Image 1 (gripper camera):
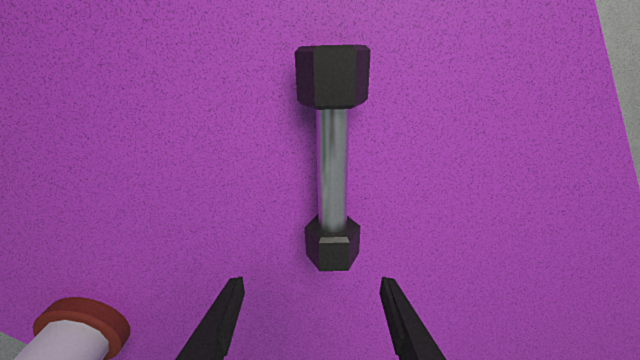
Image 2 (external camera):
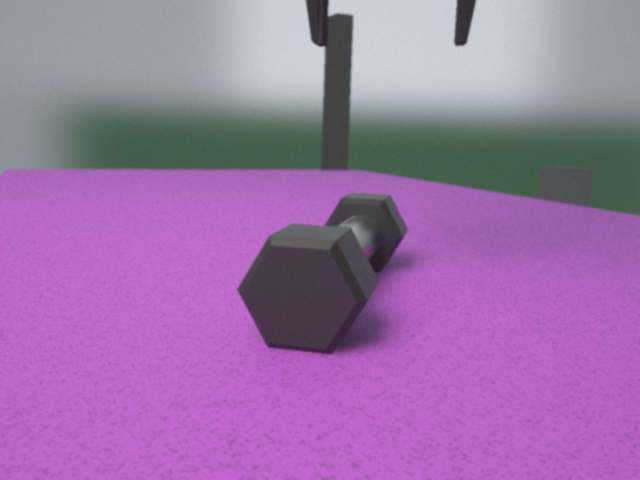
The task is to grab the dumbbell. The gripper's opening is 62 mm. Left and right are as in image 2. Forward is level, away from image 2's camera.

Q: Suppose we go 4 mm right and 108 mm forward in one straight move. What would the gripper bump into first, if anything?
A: Nothing
